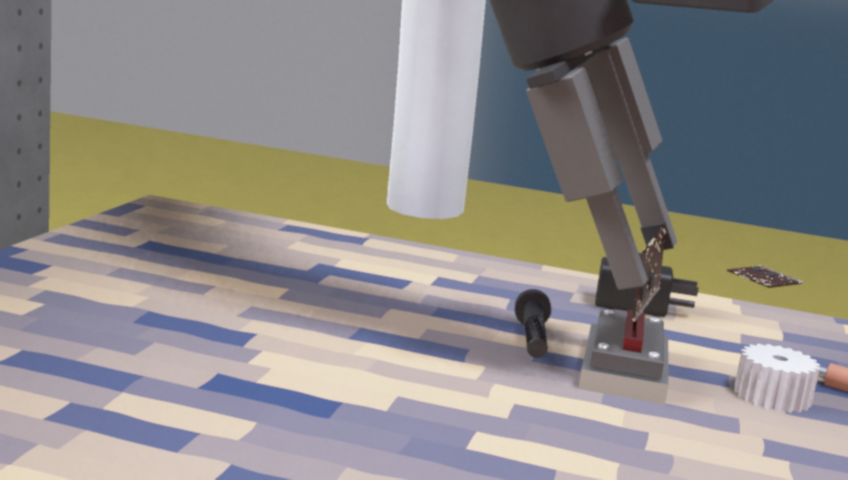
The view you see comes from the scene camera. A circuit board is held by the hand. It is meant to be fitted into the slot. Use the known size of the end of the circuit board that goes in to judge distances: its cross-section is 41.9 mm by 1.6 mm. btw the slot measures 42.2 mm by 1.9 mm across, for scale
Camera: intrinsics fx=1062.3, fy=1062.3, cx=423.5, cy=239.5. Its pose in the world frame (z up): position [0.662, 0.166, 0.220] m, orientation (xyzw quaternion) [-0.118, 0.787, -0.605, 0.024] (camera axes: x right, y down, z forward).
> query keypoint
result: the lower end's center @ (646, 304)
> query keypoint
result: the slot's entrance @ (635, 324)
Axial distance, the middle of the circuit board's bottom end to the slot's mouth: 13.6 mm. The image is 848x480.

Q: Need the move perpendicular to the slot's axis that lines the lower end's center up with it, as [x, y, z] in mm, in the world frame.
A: [3.9, -3.2, 0.0]
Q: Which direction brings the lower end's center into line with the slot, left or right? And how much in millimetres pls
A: left, 4.0 mm
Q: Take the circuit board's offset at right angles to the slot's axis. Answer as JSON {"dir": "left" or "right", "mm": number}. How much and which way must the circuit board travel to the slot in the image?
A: {"dir": "left", "mm": 4.0}
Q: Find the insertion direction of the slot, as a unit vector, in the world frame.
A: [0.00, 0.00, -1.00]
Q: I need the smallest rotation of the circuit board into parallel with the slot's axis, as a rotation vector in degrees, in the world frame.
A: [11, -3, 0]
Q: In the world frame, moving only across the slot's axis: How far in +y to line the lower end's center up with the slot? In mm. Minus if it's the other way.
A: -3.2
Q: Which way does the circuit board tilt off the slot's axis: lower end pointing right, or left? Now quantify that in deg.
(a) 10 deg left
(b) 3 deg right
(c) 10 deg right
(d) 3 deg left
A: b
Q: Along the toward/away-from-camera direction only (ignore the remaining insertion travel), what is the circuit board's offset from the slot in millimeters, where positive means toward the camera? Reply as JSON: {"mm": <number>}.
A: {"mm": 3.0}
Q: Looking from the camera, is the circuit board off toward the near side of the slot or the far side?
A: Near side
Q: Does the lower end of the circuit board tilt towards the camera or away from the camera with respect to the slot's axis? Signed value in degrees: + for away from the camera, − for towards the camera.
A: 11
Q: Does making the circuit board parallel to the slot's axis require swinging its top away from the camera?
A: yes
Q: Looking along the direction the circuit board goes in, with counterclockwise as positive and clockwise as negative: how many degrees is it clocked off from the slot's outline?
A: -16°
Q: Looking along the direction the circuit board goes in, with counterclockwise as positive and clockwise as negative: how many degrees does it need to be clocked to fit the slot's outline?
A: 16°
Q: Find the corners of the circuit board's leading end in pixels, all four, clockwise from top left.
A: (656, 288), (659, 289), (635, 321), (632, 320)
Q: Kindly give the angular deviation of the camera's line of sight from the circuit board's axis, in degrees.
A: 61 deg
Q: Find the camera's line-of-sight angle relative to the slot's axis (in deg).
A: 72 deg
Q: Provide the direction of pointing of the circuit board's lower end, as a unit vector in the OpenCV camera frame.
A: [-0.01, 0.90, 0.44]
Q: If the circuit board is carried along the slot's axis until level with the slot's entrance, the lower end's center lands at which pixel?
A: (642, 327)
